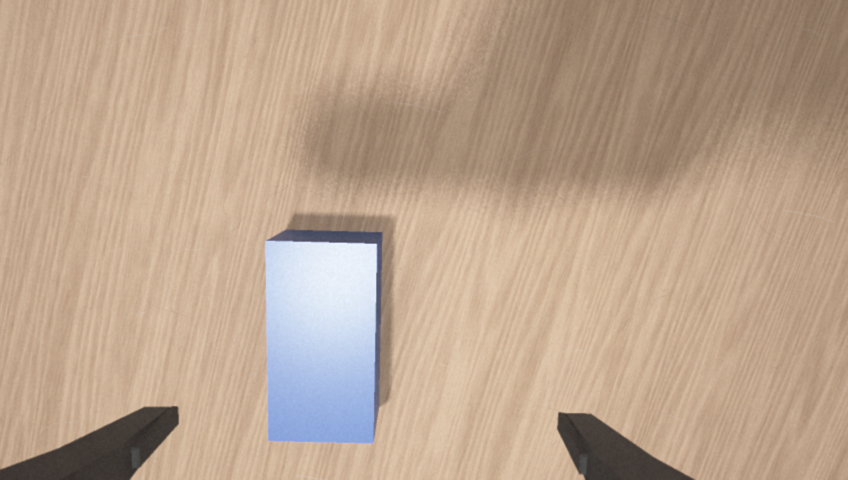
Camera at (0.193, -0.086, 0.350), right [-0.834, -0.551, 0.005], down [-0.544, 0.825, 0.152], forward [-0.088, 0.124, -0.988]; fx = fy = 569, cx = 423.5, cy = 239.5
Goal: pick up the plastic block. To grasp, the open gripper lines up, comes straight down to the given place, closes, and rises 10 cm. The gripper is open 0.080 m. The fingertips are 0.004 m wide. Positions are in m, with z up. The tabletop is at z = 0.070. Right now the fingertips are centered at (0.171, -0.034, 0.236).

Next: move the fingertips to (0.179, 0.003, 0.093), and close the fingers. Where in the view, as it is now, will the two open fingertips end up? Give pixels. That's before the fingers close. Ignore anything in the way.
(254, 330) and (425, 332)

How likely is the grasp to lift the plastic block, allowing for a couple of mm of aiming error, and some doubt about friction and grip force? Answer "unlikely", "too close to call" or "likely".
likely

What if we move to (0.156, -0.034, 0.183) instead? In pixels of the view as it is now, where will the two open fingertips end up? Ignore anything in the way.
(295, 360) and (555, 364)
